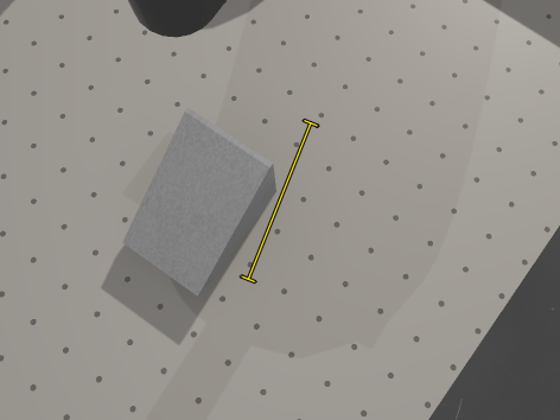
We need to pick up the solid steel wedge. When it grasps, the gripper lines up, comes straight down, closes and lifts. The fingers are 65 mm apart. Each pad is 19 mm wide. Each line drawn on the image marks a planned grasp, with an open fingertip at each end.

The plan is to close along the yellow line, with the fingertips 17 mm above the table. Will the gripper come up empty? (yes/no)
yes
